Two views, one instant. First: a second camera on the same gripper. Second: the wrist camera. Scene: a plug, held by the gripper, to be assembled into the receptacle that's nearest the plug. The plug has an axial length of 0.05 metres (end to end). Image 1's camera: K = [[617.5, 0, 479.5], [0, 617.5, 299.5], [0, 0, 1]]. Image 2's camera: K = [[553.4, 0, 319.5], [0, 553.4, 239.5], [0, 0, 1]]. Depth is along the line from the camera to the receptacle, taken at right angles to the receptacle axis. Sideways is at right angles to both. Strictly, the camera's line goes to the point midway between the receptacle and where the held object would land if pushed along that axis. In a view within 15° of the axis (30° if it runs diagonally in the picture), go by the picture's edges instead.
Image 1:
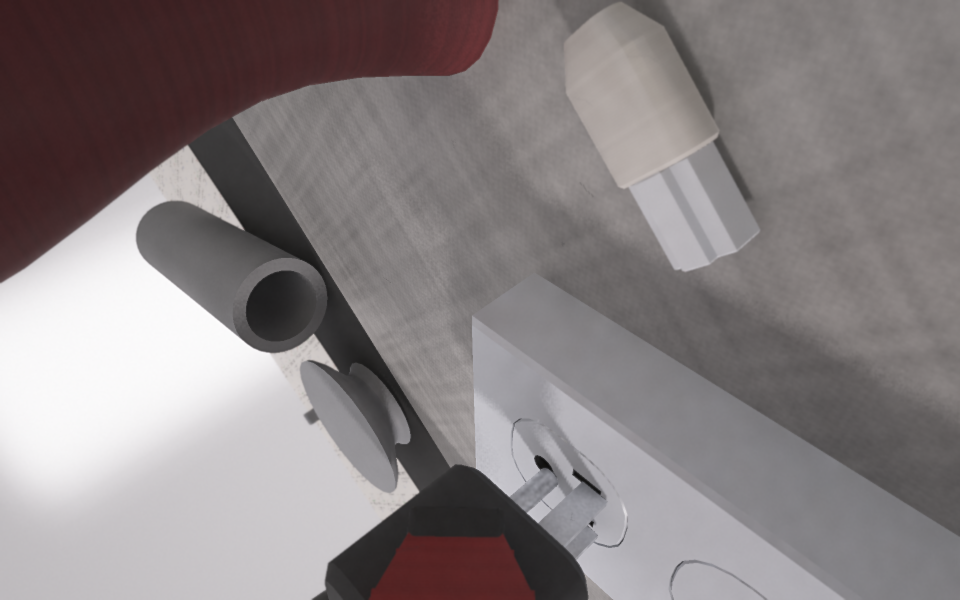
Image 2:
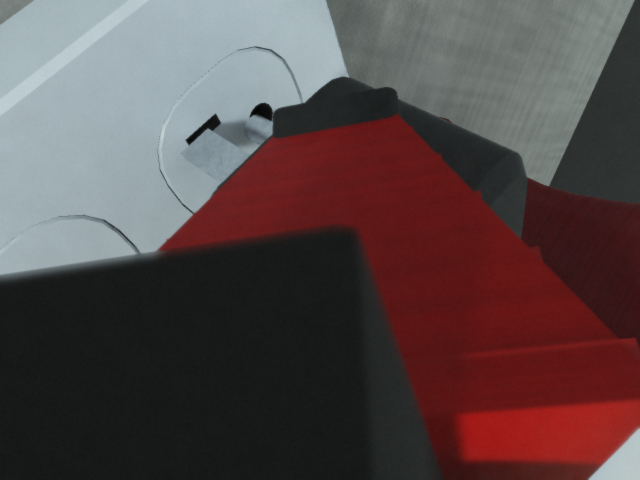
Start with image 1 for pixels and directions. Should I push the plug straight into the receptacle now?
Not yet. Tilt the plug's rear end 3° away from the viewer, pivoting on its tip. Shift the plug 0.003 m toward the top of the picture. Then push it straight in.
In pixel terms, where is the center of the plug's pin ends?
(571, 493)
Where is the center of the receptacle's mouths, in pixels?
(564, 483)
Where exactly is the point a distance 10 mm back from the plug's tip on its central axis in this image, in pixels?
(540, 523)
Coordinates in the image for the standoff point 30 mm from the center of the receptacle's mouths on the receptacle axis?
(461, 583)
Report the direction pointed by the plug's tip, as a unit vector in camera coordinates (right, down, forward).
[0.72, -0.43, 0.54]
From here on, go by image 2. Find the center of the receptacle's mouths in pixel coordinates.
(238, 137)
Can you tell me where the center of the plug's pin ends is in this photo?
(230, 147)
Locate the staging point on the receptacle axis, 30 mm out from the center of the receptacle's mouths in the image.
(357, 206)
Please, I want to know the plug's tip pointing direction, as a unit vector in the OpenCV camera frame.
[-0.71, -0.48, 0.51]
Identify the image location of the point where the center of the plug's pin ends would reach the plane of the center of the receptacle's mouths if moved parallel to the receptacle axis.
(228, 145)
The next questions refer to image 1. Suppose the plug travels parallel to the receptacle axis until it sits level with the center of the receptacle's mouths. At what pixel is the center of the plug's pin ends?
(573, 491)
